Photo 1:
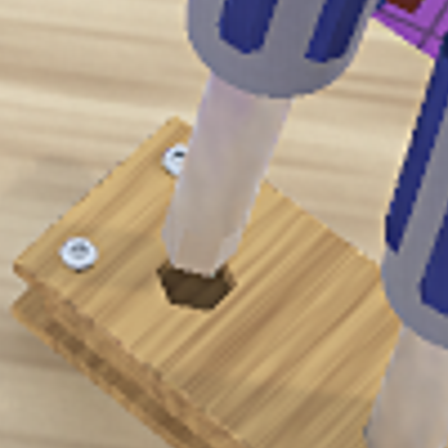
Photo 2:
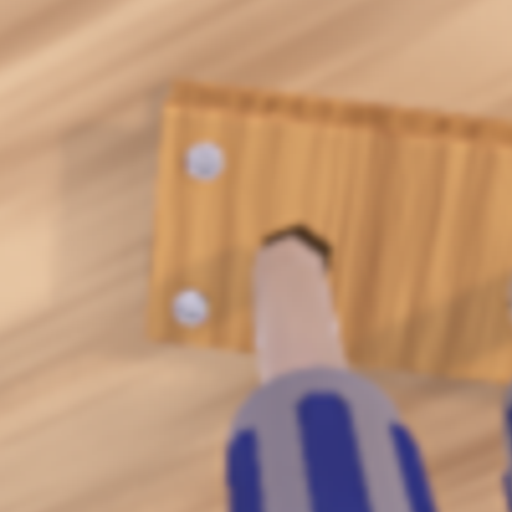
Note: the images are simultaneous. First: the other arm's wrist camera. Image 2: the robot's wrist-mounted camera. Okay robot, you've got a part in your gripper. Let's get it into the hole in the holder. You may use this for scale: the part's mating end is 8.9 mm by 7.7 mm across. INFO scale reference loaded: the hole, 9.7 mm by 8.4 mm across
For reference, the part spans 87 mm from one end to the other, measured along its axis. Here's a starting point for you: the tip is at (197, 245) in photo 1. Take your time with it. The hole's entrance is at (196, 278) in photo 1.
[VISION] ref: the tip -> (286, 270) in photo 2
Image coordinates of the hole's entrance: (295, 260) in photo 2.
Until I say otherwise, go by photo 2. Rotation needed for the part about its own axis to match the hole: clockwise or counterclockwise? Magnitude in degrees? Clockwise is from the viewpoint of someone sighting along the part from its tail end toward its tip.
0 degrees
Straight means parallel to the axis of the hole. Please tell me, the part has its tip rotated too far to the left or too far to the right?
Too far to the left.
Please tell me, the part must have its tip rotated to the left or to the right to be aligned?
To the right.
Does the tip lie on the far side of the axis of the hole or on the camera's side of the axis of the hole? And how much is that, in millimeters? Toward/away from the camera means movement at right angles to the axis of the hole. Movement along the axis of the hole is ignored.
0.7 mm to the camera's side
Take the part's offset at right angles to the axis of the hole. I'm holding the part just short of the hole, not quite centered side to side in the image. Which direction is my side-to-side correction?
Rightward.
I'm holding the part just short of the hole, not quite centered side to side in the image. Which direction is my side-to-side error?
Leftward.
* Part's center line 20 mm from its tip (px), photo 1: (226, 158)
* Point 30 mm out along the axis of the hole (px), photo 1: (222, 131)
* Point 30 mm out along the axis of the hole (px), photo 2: (288, 360)
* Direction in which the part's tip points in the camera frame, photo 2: [-0.05, -0.53, 0.85]
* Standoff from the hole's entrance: 5.3 mm
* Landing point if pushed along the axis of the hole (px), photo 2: (287, 254)
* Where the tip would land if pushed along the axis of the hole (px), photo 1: (193, 269)
